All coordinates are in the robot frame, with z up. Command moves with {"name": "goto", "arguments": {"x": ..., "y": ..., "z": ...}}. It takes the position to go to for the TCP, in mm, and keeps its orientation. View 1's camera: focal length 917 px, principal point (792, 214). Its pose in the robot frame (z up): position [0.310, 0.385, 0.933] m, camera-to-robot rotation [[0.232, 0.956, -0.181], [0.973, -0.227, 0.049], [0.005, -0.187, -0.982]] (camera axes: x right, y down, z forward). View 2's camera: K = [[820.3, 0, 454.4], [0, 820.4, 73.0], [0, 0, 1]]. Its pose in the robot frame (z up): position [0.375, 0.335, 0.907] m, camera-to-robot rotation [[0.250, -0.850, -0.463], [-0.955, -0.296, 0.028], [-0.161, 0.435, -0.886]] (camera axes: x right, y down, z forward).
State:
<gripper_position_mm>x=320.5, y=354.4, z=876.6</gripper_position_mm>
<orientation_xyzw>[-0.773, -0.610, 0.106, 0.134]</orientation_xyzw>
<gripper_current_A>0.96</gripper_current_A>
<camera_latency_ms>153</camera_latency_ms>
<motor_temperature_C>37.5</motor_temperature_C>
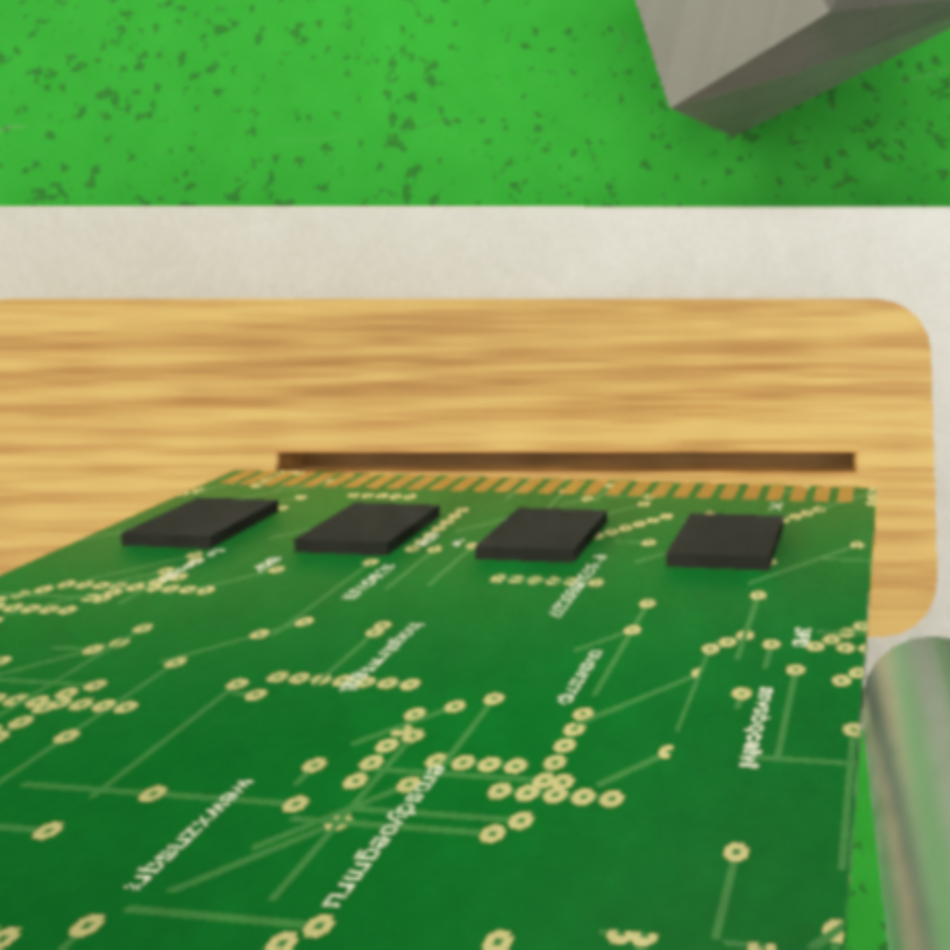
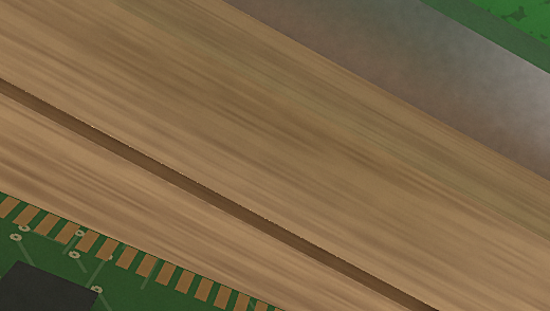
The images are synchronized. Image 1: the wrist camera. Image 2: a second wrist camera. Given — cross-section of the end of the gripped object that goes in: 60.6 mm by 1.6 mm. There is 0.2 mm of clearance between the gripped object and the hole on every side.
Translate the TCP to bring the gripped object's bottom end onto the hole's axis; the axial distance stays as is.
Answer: {"name": "goto", "arguments": {"x": 319.2, "y": 353.7, "z": 876.6}}
